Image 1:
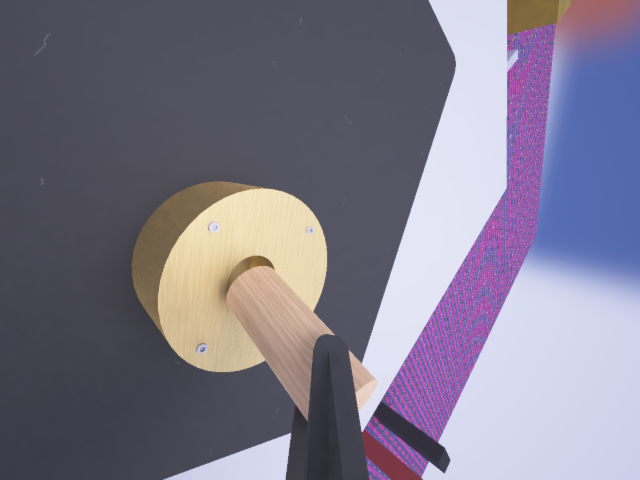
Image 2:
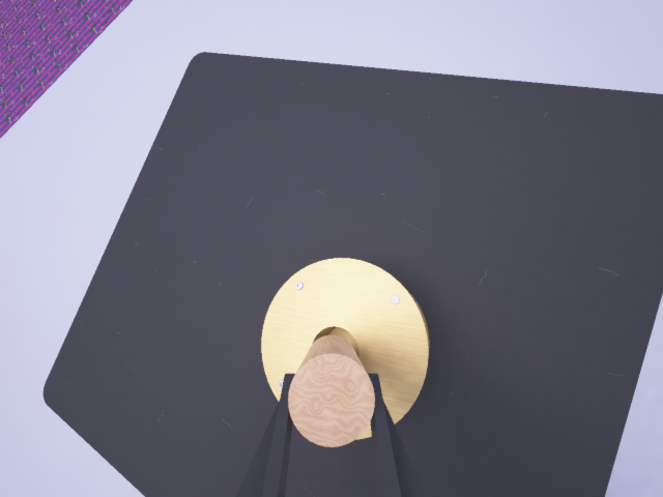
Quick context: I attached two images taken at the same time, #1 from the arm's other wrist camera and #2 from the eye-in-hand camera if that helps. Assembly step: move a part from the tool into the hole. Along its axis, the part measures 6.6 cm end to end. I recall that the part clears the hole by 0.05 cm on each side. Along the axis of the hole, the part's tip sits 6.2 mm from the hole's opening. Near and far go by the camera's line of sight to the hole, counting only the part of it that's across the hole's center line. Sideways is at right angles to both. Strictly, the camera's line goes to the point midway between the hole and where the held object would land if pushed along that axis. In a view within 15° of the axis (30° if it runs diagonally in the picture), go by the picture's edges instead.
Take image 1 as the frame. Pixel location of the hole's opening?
(252, 282)
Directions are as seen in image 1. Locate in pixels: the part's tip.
(252, 288)
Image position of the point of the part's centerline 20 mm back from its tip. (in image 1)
(275, 317)
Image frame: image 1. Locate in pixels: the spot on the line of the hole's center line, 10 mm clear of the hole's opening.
(263, 288)
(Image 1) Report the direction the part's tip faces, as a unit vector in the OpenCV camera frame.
[-0.63, -0.51, 0.58]
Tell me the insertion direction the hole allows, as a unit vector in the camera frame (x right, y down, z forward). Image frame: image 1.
[-0.69, -0.22, 0.69]
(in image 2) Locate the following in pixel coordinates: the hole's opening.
(334, 352)
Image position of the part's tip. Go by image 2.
(331, 360)
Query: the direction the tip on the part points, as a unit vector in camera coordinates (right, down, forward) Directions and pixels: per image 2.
[0.00, 0.20, 0.98]
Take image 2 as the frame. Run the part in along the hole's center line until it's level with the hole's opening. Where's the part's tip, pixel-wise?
(335, 359)
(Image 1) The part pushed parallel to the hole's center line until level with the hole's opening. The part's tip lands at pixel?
(246, 284)
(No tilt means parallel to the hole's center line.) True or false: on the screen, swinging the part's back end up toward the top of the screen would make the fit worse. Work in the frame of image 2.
False
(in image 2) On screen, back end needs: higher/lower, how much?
Higher, 8°
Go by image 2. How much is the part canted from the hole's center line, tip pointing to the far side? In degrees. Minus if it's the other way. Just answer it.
17
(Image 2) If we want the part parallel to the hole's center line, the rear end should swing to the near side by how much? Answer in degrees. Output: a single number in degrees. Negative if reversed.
-17
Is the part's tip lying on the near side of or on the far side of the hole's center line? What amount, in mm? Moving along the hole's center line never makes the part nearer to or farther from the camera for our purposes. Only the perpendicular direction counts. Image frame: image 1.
2.4 mm to the near side
